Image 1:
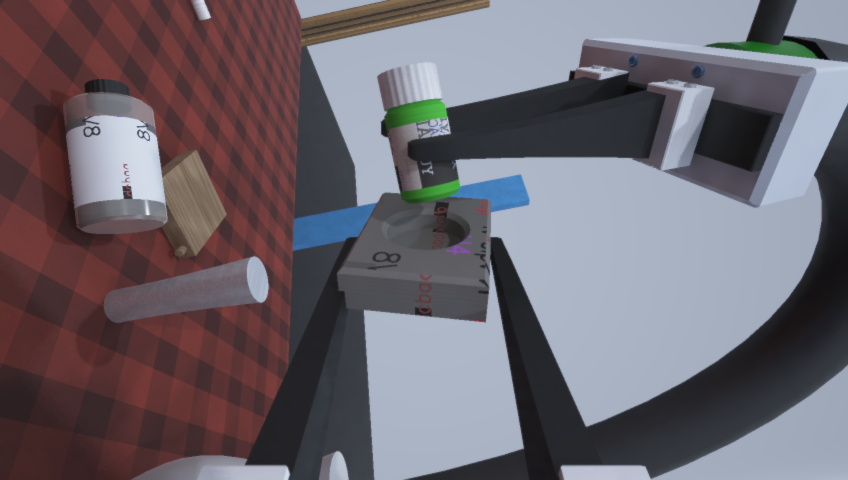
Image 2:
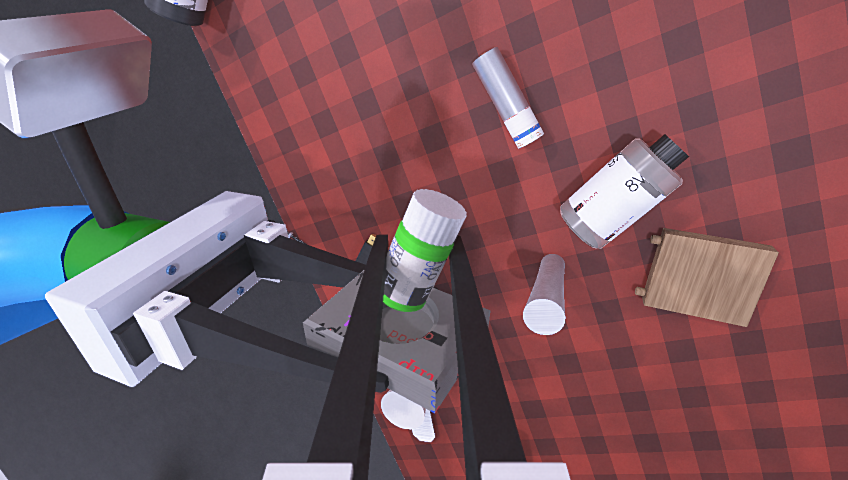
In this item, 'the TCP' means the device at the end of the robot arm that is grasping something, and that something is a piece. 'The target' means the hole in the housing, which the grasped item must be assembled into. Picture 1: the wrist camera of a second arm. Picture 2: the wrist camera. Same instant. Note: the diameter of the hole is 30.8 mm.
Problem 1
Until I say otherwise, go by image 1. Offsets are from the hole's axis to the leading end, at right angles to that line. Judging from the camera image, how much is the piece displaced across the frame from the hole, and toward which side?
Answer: 2 mm toward the right
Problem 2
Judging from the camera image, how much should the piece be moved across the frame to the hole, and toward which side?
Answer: 2 mm toward the left
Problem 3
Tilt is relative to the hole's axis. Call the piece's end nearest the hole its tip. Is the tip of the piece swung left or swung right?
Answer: It's swung right.
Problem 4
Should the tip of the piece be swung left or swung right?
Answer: It should be swung left.
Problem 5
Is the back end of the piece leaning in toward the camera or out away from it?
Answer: away
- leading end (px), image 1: (431, 197)
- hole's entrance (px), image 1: (425, 227)
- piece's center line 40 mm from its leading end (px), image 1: (410, 89)
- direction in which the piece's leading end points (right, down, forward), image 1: [0.20, 0.96, 0.20]
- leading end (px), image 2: (398, 296)
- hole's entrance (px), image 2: (399, 314)
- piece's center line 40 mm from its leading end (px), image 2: (434, 217)
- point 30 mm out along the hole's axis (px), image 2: (398, 260)
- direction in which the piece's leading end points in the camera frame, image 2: [-0.36, 0.81, 0.45]
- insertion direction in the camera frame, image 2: [-0.01, 0.83, 0.56]
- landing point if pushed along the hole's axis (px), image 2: (399, 317)
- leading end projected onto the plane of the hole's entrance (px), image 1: (431, 226)
